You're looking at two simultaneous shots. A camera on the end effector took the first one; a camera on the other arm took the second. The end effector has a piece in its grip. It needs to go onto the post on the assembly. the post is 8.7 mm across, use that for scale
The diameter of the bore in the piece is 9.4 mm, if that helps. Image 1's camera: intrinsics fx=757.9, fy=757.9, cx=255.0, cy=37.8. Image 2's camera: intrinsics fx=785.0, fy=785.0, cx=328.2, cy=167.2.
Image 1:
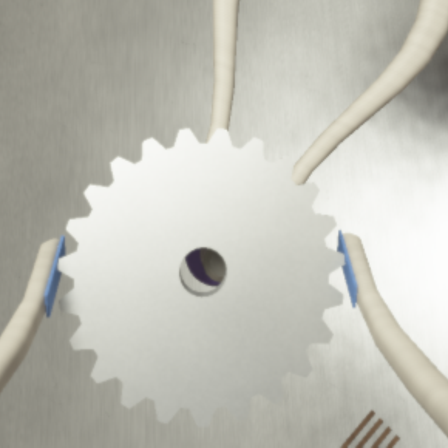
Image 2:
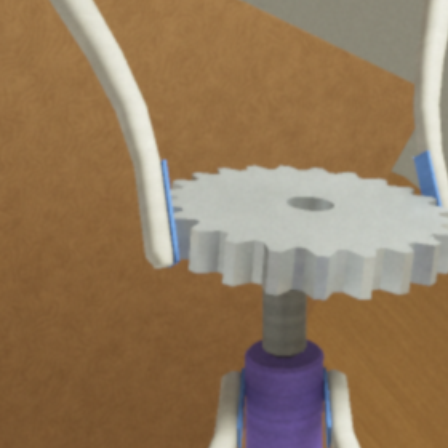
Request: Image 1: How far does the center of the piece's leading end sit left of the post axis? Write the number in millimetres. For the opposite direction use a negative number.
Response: 4.8
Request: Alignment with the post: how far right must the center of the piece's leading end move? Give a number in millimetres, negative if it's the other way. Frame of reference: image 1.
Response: 4.8
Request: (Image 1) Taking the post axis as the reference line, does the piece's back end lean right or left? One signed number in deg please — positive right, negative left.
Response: -4
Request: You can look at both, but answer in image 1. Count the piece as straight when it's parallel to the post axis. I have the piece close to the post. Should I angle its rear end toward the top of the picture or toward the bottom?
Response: Bottom
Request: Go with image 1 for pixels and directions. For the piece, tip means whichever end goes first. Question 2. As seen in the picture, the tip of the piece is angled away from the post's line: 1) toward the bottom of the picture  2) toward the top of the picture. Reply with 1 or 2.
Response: 1
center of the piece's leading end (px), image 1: (203, 268)
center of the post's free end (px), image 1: (223, 262)
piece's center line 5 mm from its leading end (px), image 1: (203, 270)
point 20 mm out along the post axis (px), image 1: (232, 278)
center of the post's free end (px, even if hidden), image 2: (284, 276)
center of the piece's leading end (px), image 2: (306, 239)
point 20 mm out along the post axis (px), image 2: (284, 175)
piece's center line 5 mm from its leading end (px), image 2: (309, 215)
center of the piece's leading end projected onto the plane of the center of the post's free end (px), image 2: (306, 272)
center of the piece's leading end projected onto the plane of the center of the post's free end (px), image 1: (201, 263)
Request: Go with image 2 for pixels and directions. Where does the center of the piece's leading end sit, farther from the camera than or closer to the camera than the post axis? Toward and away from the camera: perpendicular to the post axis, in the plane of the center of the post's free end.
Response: farther
